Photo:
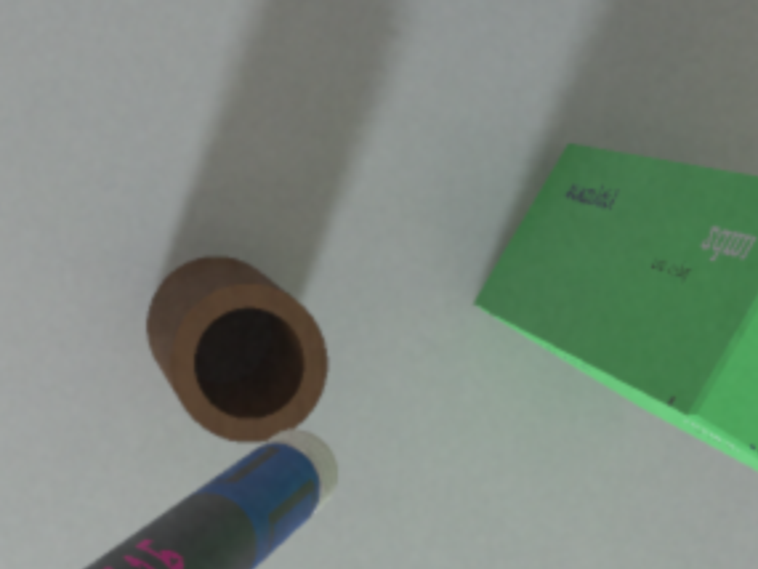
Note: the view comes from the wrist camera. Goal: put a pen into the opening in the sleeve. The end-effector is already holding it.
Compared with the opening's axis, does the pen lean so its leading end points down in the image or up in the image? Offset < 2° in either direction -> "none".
none

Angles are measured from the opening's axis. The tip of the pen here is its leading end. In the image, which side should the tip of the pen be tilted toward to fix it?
Left

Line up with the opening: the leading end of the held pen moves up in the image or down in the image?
Up

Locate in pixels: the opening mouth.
[249, 363]

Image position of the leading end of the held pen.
[299, 469]

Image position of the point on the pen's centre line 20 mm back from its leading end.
[258, 502]

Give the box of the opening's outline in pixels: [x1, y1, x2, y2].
[193, 307, 304, 419]

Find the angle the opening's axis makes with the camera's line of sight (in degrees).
12

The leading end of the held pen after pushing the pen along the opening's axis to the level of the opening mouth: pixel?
[248, 403]

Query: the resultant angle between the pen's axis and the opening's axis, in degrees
22
